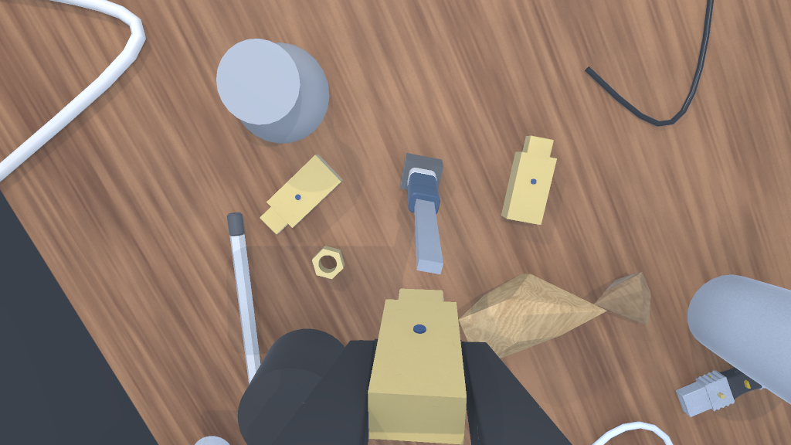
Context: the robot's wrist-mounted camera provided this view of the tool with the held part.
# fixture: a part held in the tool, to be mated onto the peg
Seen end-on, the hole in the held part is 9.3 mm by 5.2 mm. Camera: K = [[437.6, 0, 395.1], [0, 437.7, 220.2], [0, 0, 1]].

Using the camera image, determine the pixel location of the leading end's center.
x=421, y=302
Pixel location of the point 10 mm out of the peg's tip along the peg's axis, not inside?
x=431, y=282
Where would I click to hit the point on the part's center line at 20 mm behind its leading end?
x=419, y=340
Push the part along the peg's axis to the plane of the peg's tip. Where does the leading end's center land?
x=419, y=267
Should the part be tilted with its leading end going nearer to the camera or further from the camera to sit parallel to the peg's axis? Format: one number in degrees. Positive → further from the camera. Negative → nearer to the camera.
-5
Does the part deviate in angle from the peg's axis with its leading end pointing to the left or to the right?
Right
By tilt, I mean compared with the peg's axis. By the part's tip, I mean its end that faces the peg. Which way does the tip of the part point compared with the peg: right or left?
Right
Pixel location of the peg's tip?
x=429, y=266
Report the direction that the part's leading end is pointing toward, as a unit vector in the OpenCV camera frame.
[0.08, -0.33, 0.94]
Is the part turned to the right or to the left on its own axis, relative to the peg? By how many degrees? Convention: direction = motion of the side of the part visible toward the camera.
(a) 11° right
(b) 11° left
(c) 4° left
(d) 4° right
b
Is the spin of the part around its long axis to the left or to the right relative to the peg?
Left
